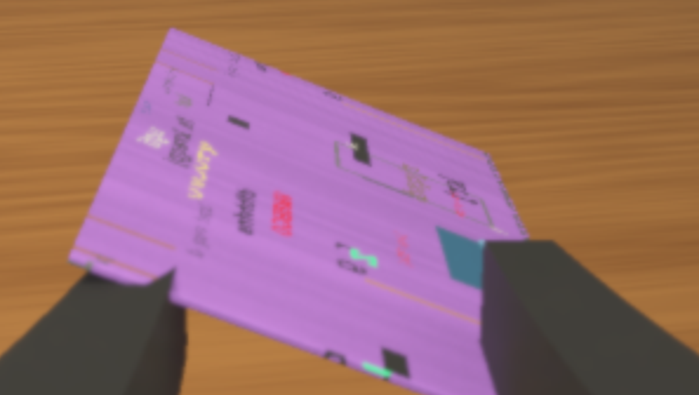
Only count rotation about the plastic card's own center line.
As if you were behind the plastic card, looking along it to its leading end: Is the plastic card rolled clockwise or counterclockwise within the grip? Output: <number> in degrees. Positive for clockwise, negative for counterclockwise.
22
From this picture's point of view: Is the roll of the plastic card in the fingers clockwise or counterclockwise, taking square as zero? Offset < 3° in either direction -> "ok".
Clockwise
